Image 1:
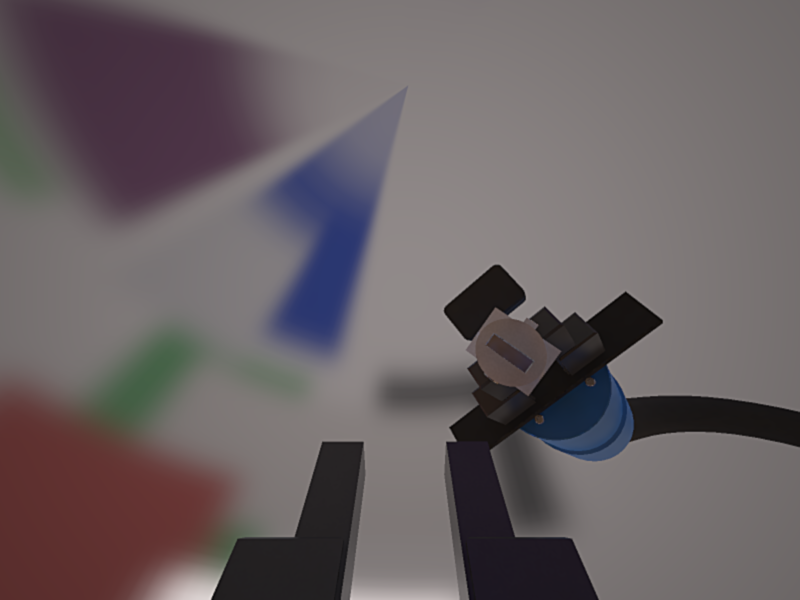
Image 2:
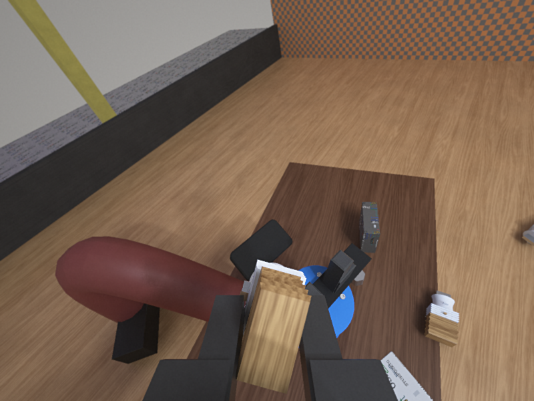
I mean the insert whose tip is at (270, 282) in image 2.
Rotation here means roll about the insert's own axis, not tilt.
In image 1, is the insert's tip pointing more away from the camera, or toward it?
toward
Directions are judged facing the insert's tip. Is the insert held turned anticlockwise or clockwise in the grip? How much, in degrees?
15° anticlockwise
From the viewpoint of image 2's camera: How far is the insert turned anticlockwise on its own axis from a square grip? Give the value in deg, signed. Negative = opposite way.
-15
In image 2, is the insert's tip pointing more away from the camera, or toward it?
away
